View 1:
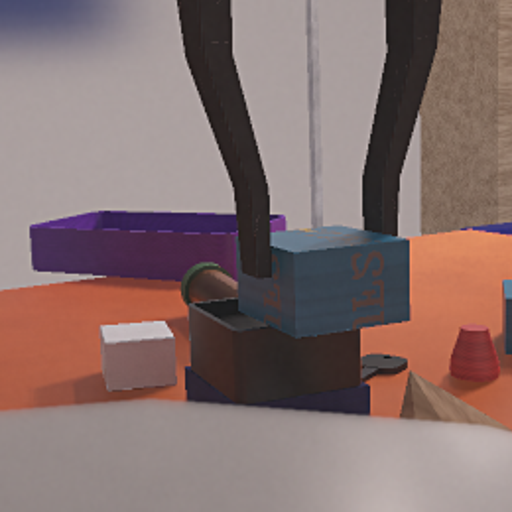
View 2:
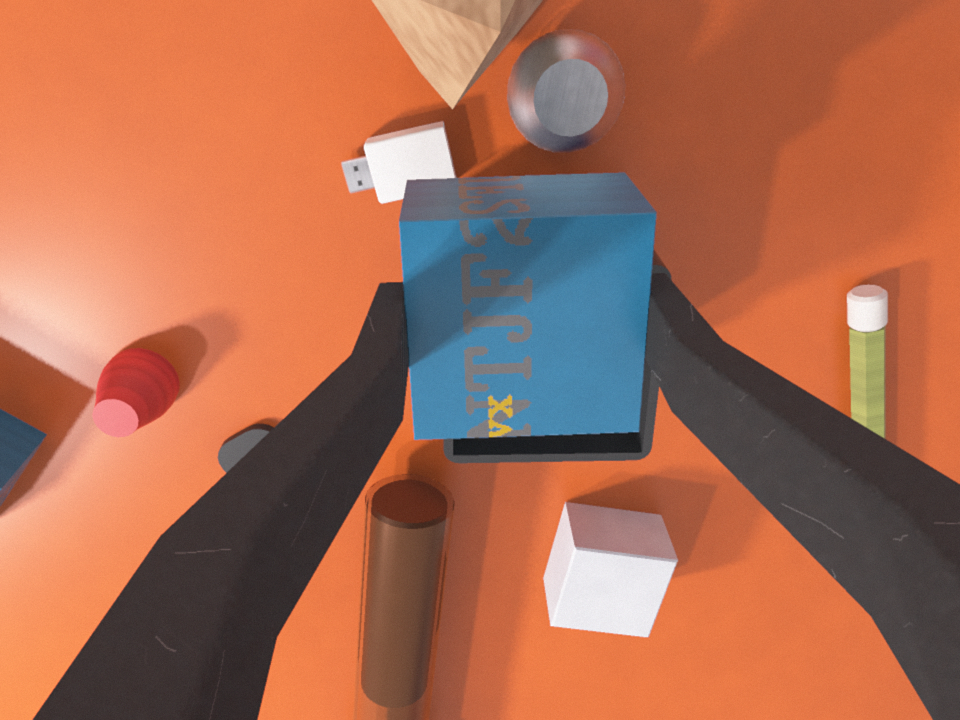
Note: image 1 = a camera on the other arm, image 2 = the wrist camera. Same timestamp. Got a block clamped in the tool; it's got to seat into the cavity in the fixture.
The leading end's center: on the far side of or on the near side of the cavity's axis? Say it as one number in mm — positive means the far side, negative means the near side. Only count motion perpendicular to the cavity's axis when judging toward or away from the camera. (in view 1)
-15.7

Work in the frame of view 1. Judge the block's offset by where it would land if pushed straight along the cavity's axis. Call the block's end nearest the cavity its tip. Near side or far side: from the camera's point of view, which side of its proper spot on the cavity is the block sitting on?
Near side

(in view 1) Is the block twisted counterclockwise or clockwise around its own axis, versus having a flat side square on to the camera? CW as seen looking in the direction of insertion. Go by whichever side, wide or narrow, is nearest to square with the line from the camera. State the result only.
counterclockwise

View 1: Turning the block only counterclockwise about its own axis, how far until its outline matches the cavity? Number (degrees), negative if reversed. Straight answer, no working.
-1
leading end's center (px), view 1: x=320, y=316
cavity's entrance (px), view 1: x=270, y=308
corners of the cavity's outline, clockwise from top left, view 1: x=192, y=304, x=296, y=291, x=355, y=314, x=239, y=330
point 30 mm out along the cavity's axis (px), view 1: x=267, y=227
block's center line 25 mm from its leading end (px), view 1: x=318, y=244
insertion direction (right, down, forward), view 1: [0.05, 0.99, 0.14]
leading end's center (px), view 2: x=516, y=278
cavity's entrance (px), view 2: x=551, y=370
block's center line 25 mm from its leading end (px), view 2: x=526, y=328
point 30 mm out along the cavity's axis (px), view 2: x=570, y=444
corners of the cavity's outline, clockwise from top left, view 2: x=450, y=277, x=662, y=274, x=642, y=452, x=453, y=455
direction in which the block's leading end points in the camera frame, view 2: [-0.03, -0.46, 0.89]
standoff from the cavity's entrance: 1.0 mm
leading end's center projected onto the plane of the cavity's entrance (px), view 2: x=515, y=276
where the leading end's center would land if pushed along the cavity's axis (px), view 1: x=320, y=319

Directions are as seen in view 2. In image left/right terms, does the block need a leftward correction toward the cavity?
No

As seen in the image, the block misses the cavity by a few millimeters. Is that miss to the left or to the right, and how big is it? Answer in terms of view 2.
To the left, 3.1 mm
